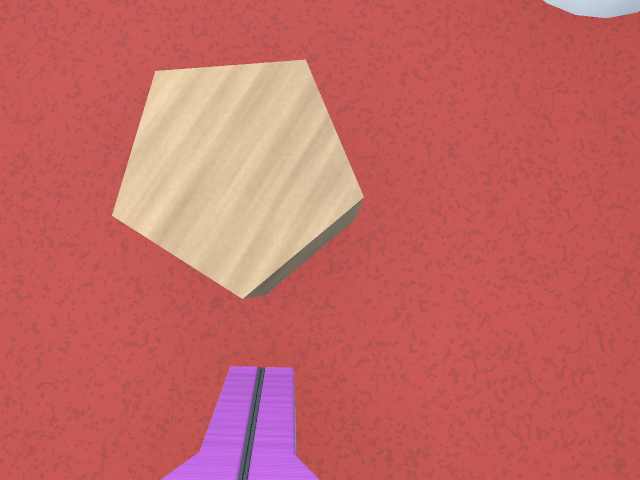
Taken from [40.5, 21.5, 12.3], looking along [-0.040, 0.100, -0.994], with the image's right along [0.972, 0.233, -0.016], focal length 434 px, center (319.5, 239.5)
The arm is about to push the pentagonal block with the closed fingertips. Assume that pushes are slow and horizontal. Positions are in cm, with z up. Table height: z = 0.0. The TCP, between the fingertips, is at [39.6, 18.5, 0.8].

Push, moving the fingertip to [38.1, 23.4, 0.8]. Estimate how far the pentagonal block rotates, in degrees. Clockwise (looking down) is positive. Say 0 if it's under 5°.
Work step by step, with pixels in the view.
The push goes from [264, 391] to [254, 197].
In the view, it goes mostly up.
The center of mass is at [249, 184]. Projected to the push's height, it's at [254, 191].
The push's line passes through the center of mass.
Pushing up, through the center of mass, slides it with almost no turn.
Answer: 0
